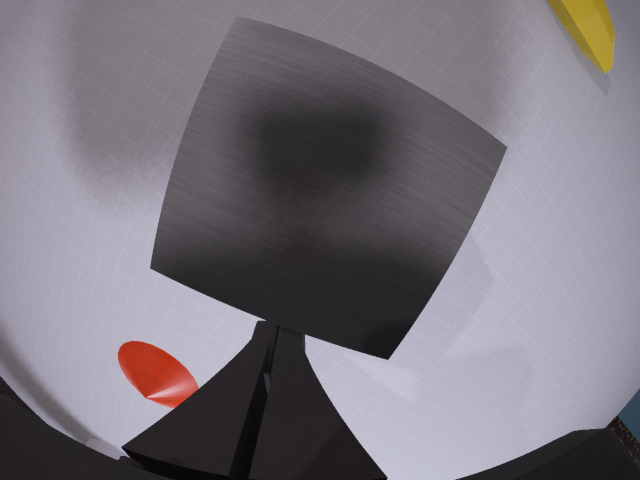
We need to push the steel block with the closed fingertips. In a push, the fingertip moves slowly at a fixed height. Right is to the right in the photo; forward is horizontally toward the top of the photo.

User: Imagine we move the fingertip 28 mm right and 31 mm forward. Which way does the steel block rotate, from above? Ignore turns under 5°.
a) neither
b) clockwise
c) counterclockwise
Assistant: c
